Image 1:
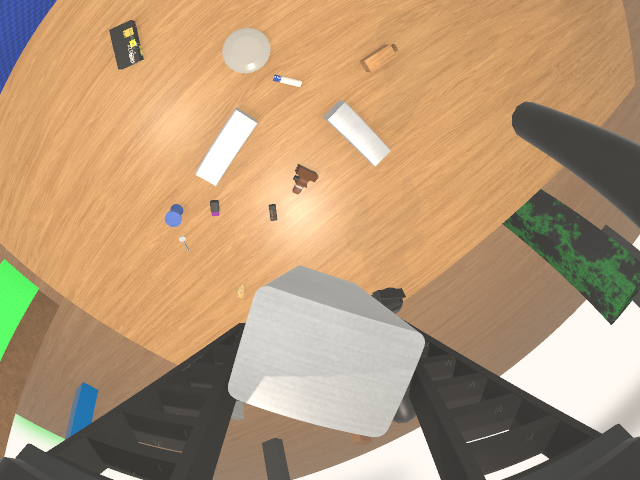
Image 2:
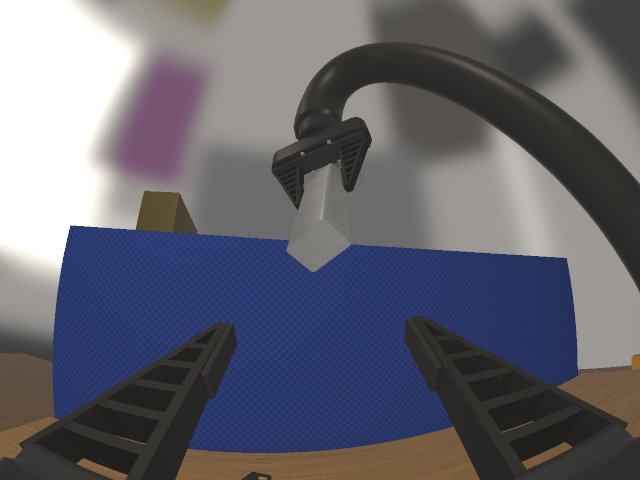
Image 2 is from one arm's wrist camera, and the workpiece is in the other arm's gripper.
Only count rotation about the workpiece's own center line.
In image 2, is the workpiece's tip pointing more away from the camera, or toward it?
Toward
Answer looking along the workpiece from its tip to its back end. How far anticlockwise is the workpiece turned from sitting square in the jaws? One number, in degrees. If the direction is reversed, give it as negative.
+20.1
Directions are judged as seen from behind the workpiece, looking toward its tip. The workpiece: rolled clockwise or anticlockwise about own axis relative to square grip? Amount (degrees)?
Clockwise, 20.1 deg
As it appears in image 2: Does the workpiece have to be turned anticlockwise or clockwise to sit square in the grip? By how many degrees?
Clockwise, 20.1 deg
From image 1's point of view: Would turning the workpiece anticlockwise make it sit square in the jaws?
Yes
